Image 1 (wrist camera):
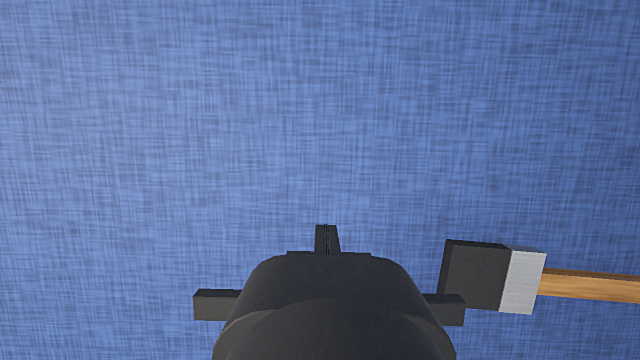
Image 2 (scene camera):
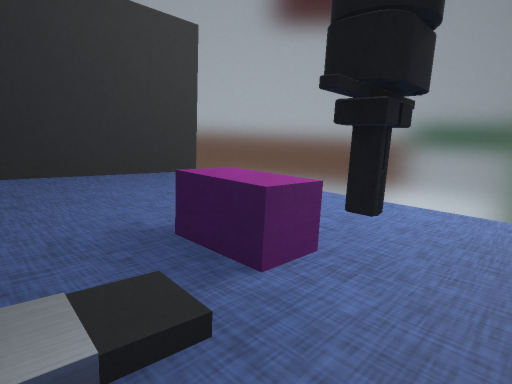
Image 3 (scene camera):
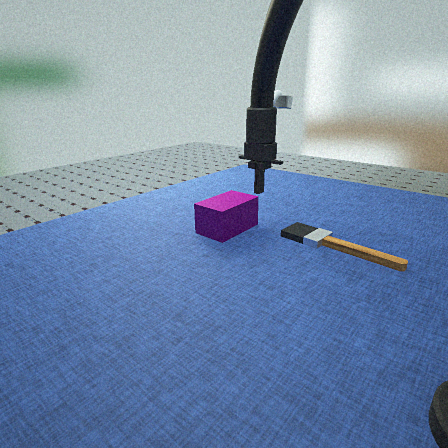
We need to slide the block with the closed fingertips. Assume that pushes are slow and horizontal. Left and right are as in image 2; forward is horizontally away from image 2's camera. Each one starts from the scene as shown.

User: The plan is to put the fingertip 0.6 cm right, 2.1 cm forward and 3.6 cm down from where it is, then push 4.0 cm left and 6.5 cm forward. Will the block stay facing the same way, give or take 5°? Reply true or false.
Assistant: false

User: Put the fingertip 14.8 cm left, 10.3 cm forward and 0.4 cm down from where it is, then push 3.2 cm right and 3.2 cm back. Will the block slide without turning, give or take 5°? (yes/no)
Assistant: no

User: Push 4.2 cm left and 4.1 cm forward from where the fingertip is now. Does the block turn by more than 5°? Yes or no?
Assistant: No

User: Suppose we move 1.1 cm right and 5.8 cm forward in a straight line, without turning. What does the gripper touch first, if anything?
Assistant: Nothing

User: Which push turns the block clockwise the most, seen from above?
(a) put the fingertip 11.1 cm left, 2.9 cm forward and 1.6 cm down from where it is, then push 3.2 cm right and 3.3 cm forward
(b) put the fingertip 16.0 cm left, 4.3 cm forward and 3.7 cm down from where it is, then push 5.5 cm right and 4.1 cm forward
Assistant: (b)

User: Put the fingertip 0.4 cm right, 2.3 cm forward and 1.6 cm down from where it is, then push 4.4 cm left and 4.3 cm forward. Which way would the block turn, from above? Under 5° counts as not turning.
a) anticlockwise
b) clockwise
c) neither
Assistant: a

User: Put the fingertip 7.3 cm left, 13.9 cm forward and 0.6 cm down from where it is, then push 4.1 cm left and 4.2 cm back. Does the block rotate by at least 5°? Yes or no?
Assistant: Yes

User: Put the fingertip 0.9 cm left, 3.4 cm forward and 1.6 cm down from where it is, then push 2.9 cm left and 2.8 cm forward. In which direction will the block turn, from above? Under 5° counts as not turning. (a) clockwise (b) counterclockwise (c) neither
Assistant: b
